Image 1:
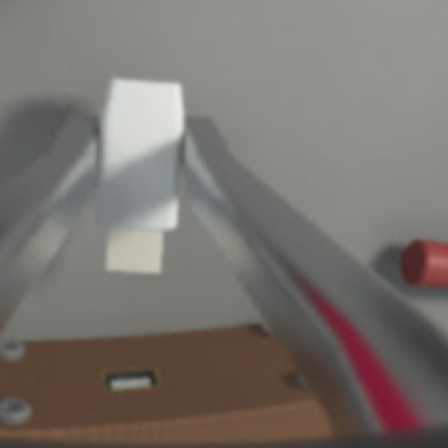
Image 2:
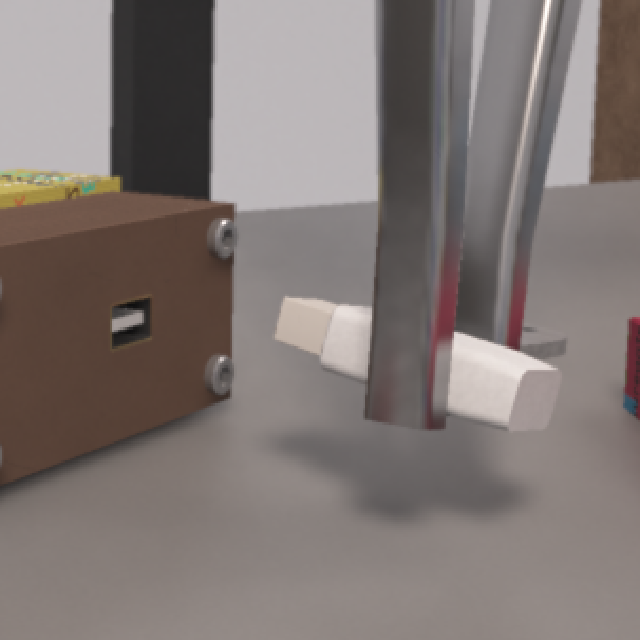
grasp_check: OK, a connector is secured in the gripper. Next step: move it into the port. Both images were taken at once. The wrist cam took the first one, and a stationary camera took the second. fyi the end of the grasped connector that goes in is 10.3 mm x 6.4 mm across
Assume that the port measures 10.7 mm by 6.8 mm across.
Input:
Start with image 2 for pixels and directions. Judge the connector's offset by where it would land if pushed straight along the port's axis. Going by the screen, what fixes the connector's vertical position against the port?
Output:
Bring it lower
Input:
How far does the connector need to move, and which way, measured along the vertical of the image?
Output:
4.5 mm toward the bottom
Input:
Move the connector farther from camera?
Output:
Yes
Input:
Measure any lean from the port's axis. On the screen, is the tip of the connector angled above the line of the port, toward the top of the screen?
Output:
Yes
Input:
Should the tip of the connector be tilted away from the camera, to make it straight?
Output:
No
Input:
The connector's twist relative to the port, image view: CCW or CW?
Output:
CW
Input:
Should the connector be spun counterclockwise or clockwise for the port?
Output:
Counterclockwise
